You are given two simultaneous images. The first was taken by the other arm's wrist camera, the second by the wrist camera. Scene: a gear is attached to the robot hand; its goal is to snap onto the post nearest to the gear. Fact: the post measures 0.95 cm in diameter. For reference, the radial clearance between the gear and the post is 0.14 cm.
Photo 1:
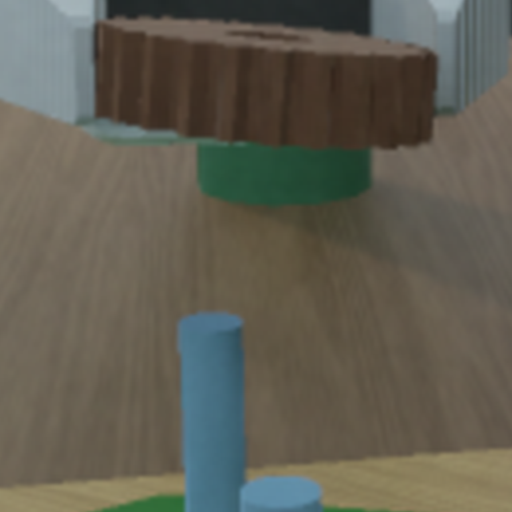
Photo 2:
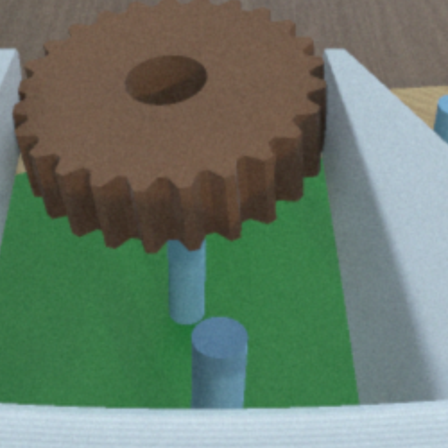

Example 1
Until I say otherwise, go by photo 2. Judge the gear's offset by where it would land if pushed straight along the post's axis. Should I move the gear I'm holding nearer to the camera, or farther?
I should move it nearer.
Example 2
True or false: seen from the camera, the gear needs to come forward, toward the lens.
True
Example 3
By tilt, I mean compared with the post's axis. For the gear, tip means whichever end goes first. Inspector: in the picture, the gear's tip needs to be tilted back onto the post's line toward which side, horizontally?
Left
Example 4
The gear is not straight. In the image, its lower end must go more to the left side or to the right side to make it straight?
left
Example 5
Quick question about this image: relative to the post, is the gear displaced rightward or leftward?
It's displaced leftward.
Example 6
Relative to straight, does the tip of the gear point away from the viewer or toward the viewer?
away
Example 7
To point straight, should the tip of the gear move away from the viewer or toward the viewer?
toward
